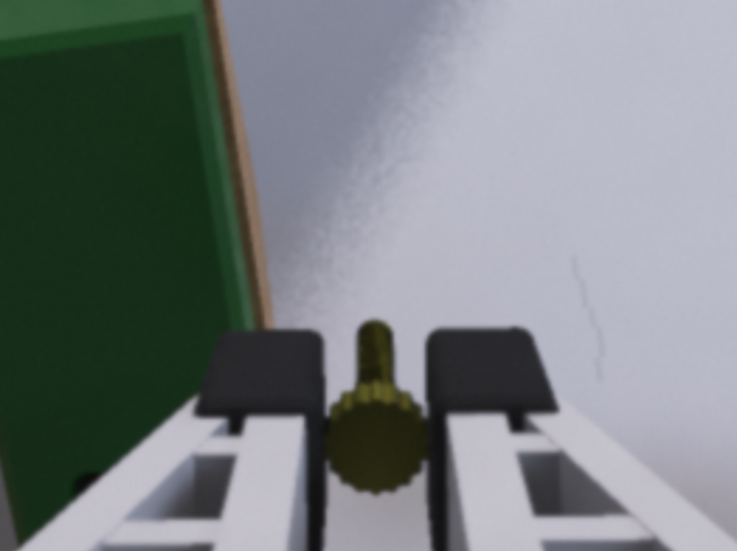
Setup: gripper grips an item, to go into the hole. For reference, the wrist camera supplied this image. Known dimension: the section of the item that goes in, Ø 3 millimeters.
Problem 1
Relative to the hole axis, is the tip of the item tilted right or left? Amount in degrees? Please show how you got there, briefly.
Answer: Tip at [374, 335]
10 mm back along its center line: [375, 389]
If it were straight, that would be at [386, 394]
The difference has a component of 11.0 px left
At about 13.81 px/mm, that's 11.0 / 13.81 = 0.8 mm
Its rear end leans asin(0.8 / 10) = 5° that way, so its tip points right
Final answer: right, 5°

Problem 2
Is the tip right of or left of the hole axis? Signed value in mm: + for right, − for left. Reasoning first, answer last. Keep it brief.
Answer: Tip at [374, 335], hole at [92, 493]
Gap along the axis ≈ 9.4 mm
Pushed straight in, it lands at [365, 286]
Its miss has a component of 278.1 px right
Scale that way ≈ 12.07 px/mm
Offset = 278.1 / 12.07 = 23.0 mm
Final answer: 23.0

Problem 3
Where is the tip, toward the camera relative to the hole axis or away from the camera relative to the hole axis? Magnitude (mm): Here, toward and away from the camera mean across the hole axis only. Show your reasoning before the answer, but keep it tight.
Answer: Tip at [374, 335], hole at [92, 493]
Gap along the axis ≈ 9.4 mm
Pushed straight in, it lands at [365, 286]
Its miss has a component of 197.5 px toward the camera
Scale that way ≈ 10.77 px/mm
Offset = 197.5 / 10.77 = 18.3 mm
Final answer: toward, 18.3 mm

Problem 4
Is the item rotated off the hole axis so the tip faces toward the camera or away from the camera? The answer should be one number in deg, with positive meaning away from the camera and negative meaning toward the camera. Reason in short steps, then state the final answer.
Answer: If it were straight, the item would be seen about 26° from end-on
It's seen about 23° from end-on
Its rear end leans 26 - 23 = 3° toward the camera, so its tip points away from the camera
Final answer: 3

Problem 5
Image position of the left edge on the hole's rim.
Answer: [70, 494]

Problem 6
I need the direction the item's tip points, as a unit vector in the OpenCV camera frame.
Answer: [0.01, -0.34, 0.94]
